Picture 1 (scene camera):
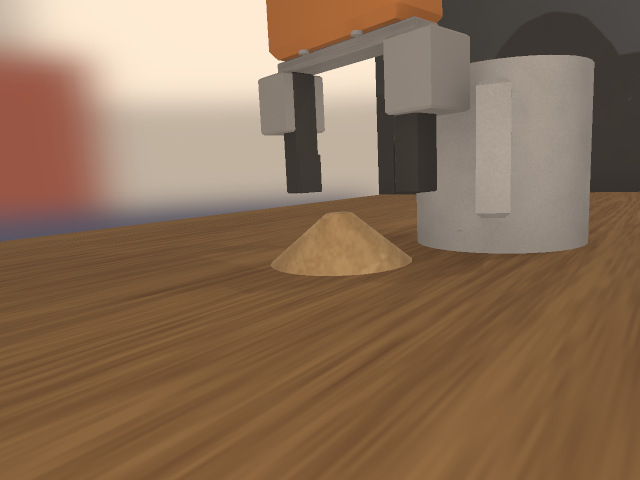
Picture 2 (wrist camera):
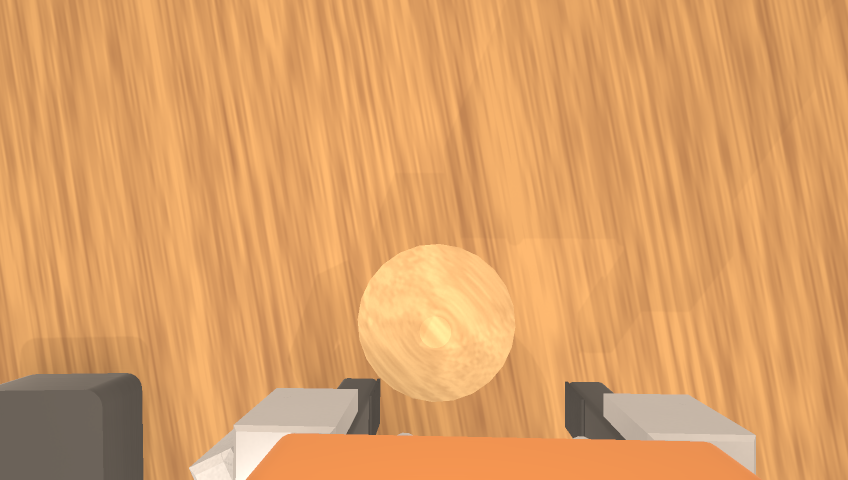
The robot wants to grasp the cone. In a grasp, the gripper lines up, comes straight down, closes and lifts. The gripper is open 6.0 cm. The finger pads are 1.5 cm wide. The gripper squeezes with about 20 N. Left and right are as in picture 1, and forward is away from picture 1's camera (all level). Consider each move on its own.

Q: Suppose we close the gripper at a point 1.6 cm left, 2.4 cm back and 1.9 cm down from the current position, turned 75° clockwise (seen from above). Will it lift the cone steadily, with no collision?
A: No.

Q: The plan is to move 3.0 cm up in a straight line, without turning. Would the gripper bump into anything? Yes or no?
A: No

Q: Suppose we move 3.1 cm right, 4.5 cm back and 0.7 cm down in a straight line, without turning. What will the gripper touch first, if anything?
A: The mug
